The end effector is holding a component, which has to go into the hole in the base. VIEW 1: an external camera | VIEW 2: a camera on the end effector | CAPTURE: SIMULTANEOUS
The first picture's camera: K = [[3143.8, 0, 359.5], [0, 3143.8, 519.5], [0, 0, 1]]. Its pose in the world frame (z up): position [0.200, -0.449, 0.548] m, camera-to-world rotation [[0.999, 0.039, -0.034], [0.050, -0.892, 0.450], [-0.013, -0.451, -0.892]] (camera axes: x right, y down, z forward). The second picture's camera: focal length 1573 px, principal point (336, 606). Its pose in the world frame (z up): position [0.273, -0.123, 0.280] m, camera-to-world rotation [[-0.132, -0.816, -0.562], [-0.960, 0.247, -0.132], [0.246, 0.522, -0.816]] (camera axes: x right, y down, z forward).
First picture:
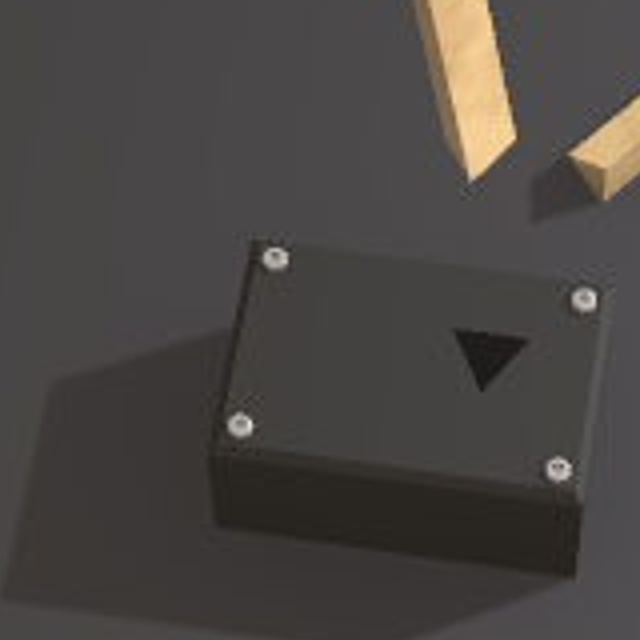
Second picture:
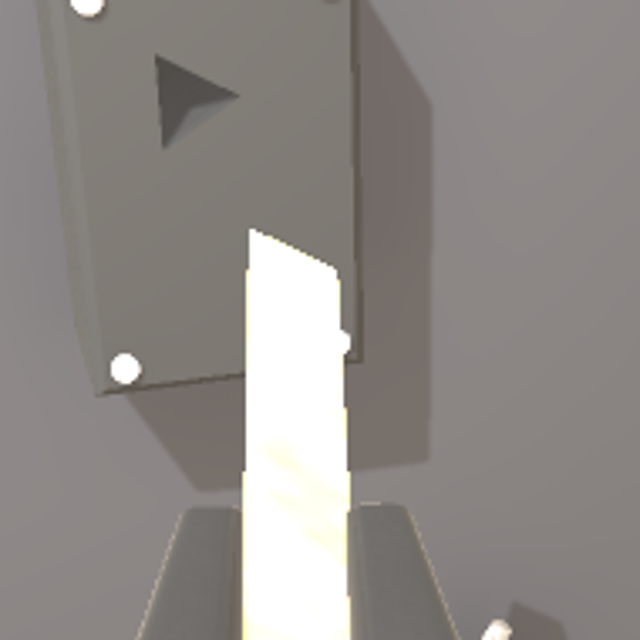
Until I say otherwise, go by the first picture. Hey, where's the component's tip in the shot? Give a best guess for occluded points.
(478, 155)

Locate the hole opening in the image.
(488, 353)

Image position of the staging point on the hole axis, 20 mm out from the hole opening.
(490, 298)

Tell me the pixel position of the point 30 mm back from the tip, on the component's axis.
(447, 20)

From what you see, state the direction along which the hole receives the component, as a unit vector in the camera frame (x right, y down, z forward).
[0.01, 0.45, 0.89]

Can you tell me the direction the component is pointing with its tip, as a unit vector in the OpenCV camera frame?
[0.19, 0.65, 0.73]

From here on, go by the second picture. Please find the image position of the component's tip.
(279, 269)

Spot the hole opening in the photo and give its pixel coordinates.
(186, 101)

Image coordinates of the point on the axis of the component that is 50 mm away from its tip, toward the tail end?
(281, 549)

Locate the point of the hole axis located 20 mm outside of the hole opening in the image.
(209, 137)

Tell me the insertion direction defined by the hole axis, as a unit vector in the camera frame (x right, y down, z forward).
[-0.25, -0.52, 0.82]

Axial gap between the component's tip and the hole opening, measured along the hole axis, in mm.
66.4 mm

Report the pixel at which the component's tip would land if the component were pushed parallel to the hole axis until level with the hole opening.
(188, 122)

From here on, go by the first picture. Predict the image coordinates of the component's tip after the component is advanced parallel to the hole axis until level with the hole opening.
(470, 350)

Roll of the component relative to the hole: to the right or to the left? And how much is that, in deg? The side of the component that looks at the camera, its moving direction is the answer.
0°

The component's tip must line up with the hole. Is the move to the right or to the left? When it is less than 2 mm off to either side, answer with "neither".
Right

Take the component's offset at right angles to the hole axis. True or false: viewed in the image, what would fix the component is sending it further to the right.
True

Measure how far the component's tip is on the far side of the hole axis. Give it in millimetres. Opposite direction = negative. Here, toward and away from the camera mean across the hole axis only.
0.4

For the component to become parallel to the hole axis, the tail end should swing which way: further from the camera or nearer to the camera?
Nearer

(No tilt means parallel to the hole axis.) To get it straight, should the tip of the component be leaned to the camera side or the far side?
Lean it 14° to the far side.

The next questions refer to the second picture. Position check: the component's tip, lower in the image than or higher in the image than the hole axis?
Lower

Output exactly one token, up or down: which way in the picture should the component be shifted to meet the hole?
up
